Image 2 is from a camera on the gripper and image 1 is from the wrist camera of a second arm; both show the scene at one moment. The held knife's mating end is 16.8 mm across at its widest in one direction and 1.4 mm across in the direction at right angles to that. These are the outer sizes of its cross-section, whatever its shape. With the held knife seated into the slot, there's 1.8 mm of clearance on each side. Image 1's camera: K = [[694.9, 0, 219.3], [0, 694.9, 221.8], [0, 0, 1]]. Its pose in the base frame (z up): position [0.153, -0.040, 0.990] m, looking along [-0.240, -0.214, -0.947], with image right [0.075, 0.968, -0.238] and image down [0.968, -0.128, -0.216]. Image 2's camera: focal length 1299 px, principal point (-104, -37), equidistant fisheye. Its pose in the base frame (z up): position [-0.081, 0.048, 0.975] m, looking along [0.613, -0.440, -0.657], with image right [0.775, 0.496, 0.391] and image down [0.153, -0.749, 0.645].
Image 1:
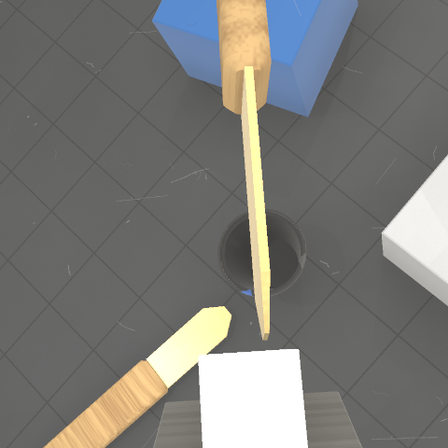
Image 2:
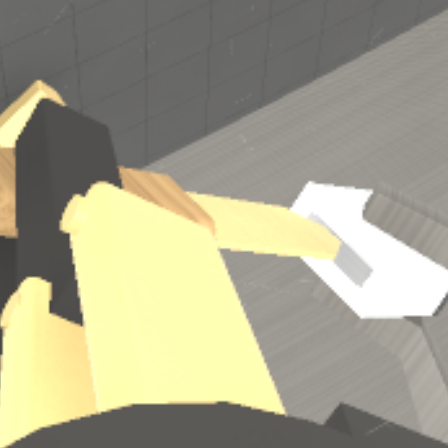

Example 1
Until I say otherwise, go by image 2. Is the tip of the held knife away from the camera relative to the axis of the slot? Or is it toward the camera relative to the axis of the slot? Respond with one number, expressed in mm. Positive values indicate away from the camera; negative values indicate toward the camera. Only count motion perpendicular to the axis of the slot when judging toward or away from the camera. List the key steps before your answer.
Image 2: tip at (332, 236), slot at (335, 248)
Image 1: tip at (265, 336), slot at (249, 363)
Let g be the gap along the axis, d the offset away from image 2's camera, and s the offset downward in image 2
s ≈ -2.5 mm
In image 2 it looks 0.9 mm out along the axis: 0.56 g + 0.83 d + 0.01 s = 0.9
In image 1 it looks 3.9 mm out along the axis: 0.99 g - 0.09 d + 0.06 s = 3.9
Solving: g = 3.9 mm, d = -1.6 mm
Answer: -1.6

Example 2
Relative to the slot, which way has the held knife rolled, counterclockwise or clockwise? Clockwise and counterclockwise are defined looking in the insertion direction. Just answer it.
Counterclockwise

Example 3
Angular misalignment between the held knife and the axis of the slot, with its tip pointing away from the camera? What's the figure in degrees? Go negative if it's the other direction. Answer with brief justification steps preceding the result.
Tip at (332, 236)
30 mm back along its center line: (236, 223)
If it were straight, that would be at (240, 229)
The difference has a component of 5.5 px away from the camera
At about 4.21 px/mm, that's 5.5 / 4.21 = 1.3 mm
Its back end leans asin(1.3 / 30) = 2° that way, so its tip points toward the camera
Answer: -2

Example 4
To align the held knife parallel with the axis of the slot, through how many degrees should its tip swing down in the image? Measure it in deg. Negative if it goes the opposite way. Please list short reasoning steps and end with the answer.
Tip at (332, 236)
30 mm back along its center line: (236, 223)
If it were straight, that would be at (240, 229)
The difference has a component of 5.1 px up in the image
At about 5.42 px/mm, that's 5.1 / 5.42 = 0.9 mm
Its back end leans asin(0.9 / 30) = 2° that way, so its tip points down in the image
Answer: -2

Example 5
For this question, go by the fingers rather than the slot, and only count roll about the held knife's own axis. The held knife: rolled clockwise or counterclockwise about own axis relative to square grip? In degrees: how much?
4° counterclockwise

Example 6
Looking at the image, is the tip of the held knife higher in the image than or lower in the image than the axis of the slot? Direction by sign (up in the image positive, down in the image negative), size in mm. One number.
2.5

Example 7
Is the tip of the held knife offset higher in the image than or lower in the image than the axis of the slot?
Higher
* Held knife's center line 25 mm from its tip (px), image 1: (254, 188)
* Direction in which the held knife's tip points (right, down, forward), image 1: [0.05, 0.93, -0.35]
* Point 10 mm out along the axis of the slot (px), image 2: (307, 246)
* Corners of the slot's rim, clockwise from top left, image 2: (311, 209), (374, 269), (360, 289), (298, 228)
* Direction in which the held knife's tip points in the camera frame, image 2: [0.82, 0.22, 0.53]
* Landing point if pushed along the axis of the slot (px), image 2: (342, 237)
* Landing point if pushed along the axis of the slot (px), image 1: (268, 362)
